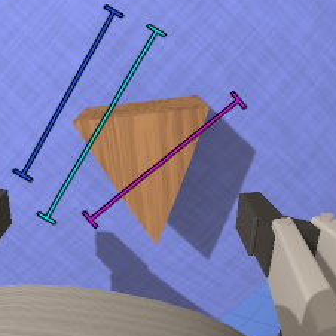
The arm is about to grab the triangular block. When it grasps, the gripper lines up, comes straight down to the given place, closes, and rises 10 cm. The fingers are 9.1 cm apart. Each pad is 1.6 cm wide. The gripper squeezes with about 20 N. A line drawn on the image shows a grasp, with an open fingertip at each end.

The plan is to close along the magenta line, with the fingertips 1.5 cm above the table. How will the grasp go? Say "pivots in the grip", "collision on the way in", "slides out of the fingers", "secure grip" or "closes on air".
secure grip
